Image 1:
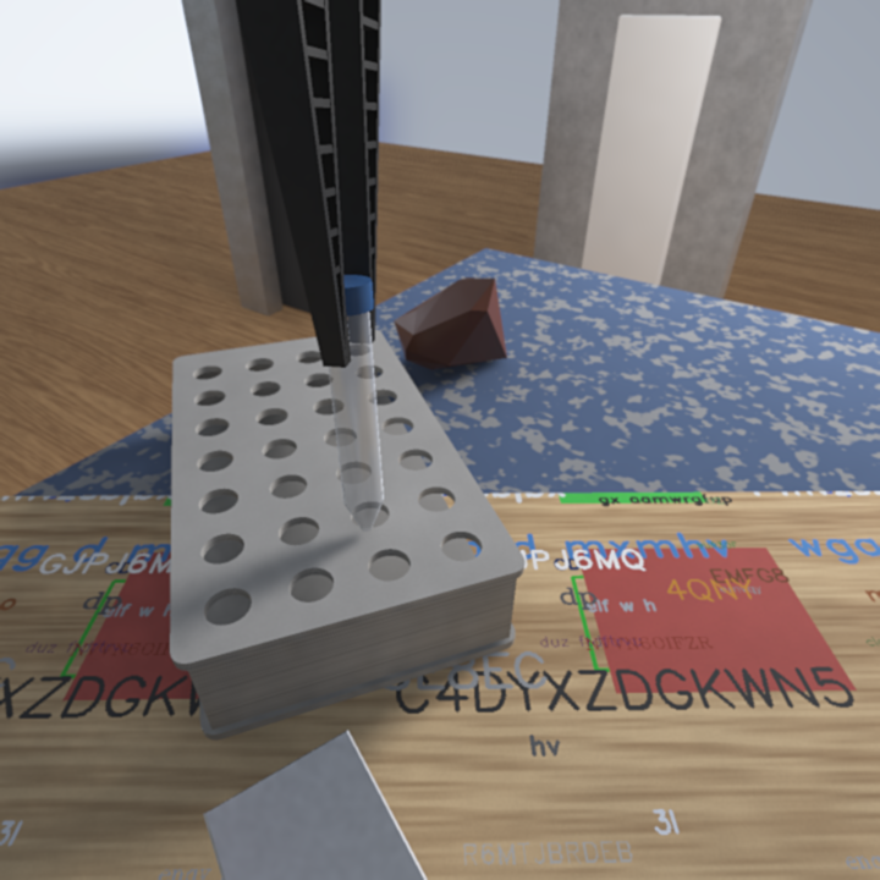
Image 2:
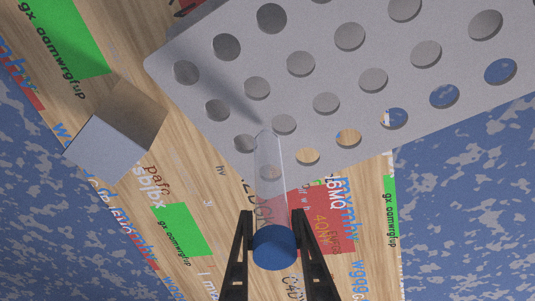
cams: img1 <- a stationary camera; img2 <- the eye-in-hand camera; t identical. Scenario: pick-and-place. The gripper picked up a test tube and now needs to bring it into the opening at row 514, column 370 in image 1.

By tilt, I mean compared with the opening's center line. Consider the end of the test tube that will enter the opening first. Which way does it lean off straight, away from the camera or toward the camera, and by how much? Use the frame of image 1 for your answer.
Toward the camera, 8°
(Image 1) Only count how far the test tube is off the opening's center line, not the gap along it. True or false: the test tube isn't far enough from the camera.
True
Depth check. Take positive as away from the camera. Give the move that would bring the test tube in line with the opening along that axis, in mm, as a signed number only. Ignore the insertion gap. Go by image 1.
+9.5
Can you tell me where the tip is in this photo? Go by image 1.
(366, 528)
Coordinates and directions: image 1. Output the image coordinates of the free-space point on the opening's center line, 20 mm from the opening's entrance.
(366, 471)
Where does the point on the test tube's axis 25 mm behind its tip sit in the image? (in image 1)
(360, 466)
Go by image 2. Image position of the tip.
(265, 129)
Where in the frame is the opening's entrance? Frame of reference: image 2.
(283, 125)
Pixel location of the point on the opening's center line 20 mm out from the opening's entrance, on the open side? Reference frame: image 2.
(281, 148)
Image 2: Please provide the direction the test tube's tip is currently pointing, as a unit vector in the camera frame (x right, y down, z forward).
[-0.04, -0.58, 0.82]
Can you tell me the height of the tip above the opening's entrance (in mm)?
2.2 mm
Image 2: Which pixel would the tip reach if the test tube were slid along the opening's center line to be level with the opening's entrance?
(265, 127)
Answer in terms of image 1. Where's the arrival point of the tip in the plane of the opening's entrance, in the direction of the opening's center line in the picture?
(367, 533)
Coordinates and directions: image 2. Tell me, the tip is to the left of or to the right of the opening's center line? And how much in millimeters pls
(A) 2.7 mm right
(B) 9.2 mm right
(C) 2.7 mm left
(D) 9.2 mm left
D
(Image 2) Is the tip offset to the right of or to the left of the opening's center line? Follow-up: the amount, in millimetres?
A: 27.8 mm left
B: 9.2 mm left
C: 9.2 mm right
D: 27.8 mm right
B
